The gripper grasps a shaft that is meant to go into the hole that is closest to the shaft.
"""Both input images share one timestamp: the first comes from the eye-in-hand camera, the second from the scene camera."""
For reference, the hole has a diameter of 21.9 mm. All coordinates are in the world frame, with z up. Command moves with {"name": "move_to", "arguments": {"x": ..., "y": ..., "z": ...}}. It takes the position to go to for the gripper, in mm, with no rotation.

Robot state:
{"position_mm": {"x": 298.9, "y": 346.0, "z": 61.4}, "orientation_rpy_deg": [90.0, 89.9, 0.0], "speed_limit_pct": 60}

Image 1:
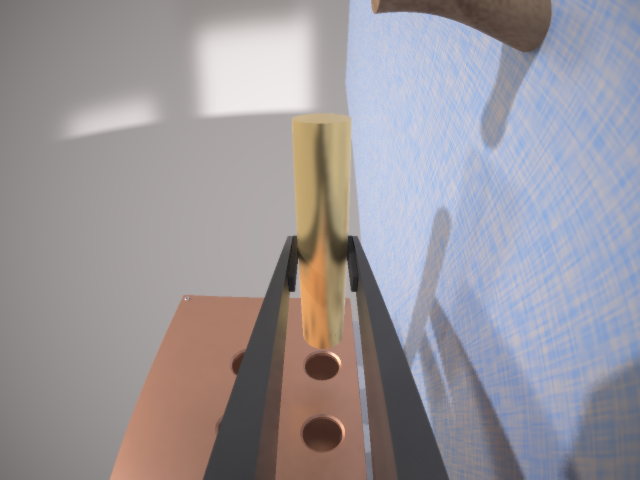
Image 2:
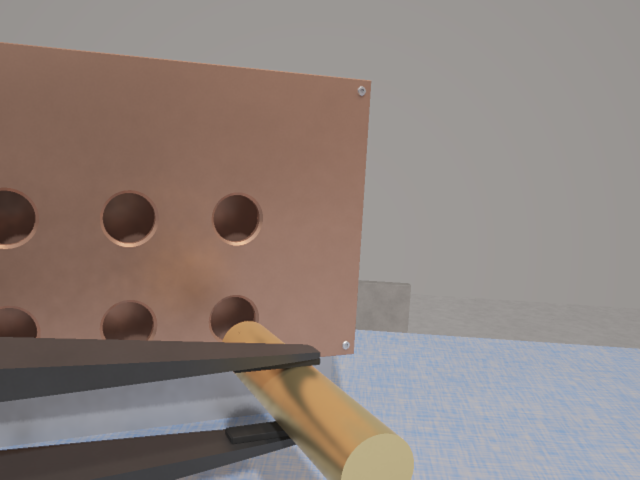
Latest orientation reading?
[90.0, 89.9, 0.0]

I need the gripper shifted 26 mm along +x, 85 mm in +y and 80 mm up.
{"name": "move_to", "arguments": {"x": 324.9, "y": 431.0, "z": 141.4}}
